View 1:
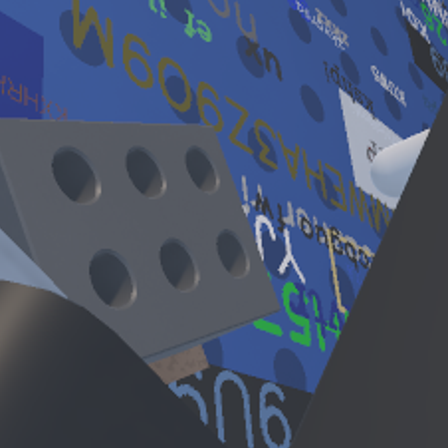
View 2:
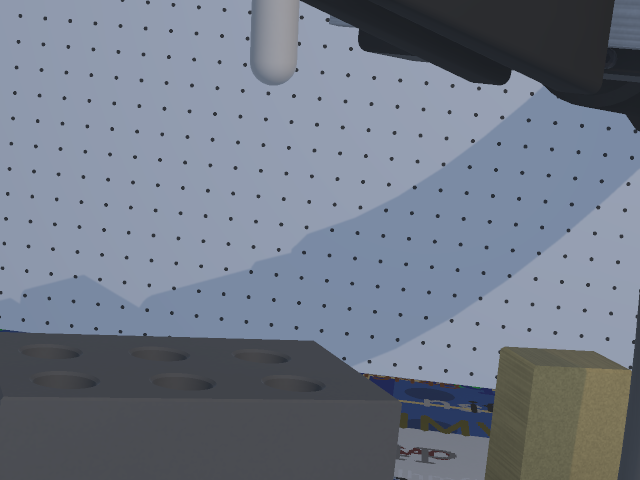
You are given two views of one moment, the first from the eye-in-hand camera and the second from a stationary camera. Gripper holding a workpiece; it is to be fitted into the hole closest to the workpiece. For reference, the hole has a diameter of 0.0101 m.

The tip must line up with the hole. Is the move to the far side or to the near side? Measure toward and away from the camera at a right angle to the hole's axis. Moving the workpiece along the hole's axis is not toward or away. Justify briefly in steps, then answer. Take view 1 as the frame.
View 1: tip at (373, 181), hole at (113, 279)
View 2: tip at (272, 85), hole at (261, 356)
Let g be the gap along the axis, d the offset away from view 1's camera, and s the offset downward in view 1
s ≈ 2.6 mm
In view 1 it looks 41.1 mm out along the axis: 0.8 g + 0.6 d - 0.01 s = 41.1
In view 2 it looks -2.8 mm across the axis (right is positive): -0.9 d - 0.43 s = -2.8
Solving: g = 50.0 mm, d = 1.9 mm
Answer: Near side

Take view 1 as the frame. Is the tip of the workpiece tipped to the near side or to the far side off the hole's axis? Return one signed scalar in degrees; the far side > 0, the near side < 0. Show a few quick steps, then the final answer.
If it were straight, the workpiece would be seen about 68° from end-on
It's seen about 72° from end-on
Its tail end leans 72 - 68 = 4° to the far side, so its tip points to the near side
Answer: -4

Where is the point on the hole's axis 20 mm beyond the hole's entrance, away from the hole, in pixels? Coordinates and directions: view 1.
(210, 236)

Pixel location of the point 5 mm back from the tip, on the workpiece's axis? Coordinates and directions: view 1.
(400, 169)

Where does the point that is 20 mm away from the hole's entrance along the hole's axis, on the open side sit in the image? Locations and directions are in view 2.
(271, 249)

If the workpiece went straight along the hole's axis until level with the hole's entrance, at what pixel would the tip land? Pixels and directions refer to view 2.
(246, 352)

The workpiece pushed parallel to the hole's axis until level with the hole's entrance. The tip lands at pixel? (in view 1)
(126, 289)

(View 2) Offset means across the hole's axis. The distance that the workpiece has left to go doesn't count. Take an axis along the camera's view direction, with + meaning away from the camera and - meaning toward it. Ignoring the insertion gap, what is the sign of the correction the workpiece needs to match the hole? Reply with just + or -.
-
